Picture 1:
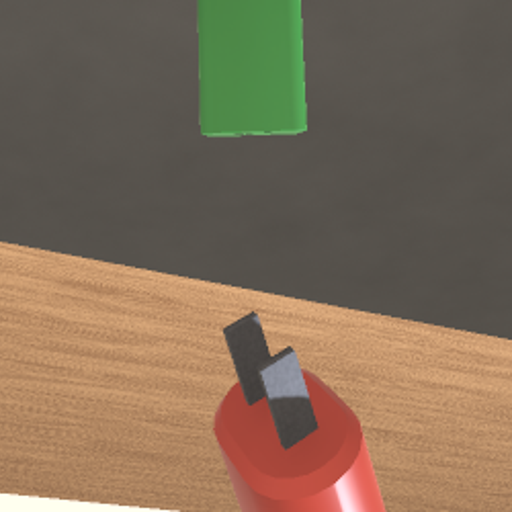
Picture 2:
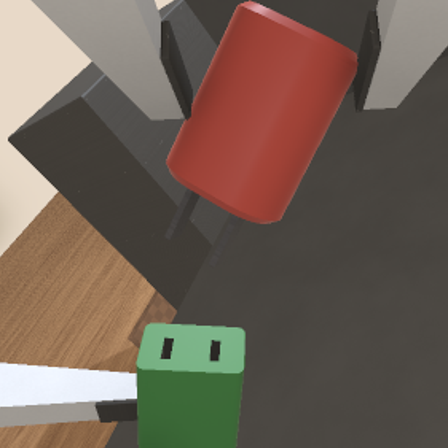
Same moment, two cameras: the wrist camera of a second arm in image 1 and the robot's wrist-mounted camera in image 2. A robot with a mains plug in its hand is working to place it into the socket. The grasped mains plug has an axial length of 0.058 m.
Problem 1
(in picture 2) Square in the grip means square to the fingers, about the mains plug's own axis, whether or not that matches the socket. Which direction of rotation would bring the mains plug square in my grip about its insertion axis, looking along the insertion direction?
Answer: Counterclockwise
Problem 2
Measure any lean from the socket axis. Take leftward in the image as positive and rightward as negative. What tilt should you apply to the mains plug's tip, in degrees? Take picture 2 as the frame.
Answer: -22°
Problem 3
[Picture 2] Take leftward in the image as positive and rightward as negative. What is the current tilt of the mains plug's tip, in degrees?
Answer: 22°
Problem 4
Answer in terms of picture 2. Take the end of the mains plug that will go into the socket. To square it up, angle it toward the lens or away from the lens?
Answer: Away from the lens
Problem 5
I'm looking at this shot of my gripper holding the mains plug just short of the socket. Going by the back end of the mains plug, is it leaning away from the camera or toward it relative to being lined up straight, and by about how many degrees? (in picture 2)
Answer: Away from the camera, 13°
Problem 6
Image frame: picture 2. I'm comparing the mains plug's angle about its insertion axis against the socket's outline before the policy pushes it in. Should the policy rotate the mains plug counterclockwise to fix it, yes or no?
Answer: Yes.
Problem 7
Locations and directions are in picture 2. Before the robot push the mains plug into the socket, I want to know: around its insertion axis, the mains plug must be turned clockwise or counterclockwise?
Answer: Counterclockwise
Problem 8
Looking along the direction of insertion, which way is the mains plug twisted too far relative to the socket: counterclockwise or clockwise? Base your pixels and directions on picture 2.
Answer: clockwise
